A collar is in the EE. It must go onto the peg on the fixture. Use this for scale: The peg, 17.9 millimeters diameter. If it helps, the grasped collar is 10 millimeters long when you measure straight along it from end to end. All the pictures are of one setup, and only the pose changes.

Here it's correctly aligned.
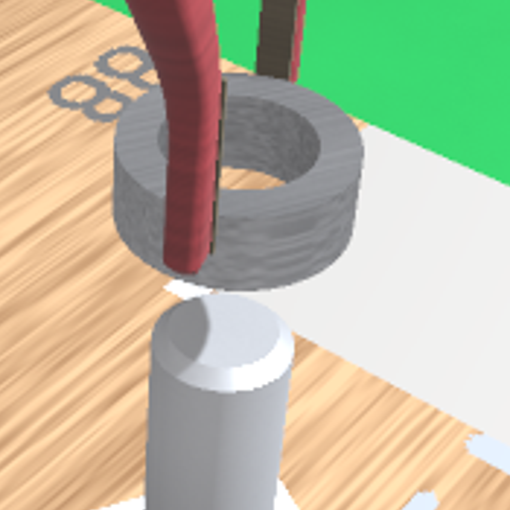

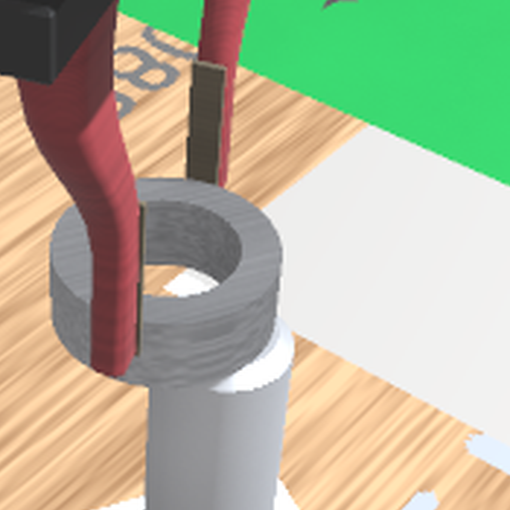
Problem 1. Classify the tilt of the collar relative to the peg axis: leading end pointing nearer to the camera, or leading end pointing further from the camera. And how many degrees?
0°
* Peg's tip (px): x=223, y=329
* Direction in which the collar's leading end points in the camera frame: [-0.04, 0.77, 0.64]

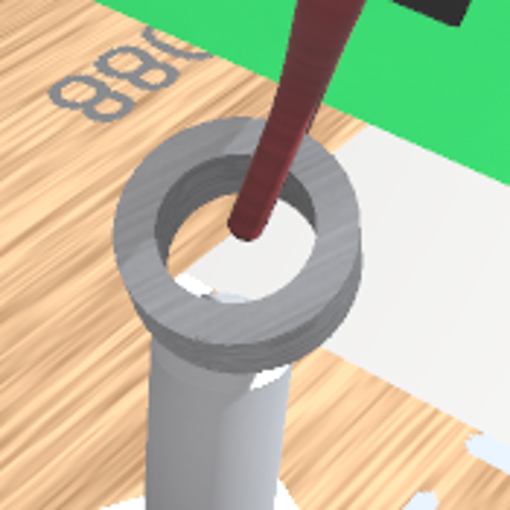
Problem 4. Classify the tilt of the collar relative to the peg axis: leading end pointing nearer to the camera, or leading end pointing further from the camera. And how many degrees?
Further, 29°
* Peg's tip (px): x=223, y=329
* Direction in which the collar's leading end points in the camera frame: [0.14, 0.38, 0.92]

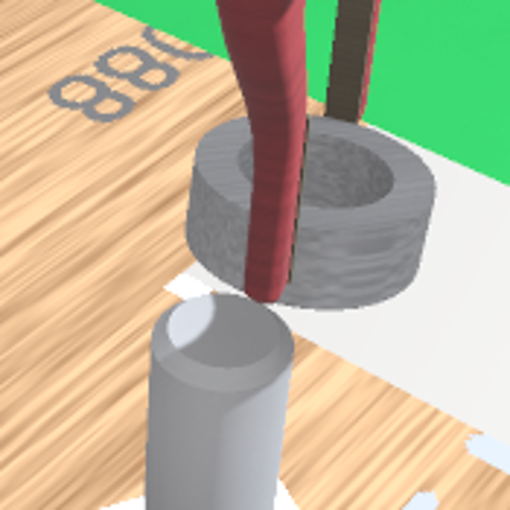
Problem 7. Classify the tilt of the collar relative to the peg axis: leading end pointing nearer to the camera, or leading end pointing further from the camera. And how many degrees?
Nearer, 8°
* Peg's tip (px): x=223, y=329
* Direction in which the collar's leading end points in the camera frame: [-0.11, 0.84, 0.53]

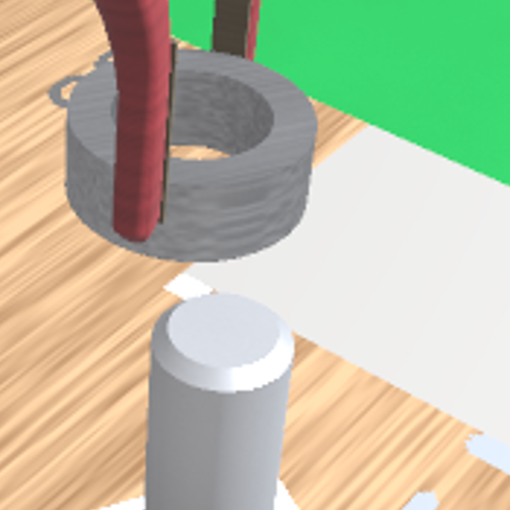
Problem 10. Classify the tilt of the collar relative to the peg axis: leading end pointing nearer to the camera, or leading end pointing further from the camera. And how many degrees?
Nearer, 2°
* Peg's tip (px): x=223, y=329
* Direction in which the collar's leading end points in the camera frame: [-0.06, 0.78, 0.62]
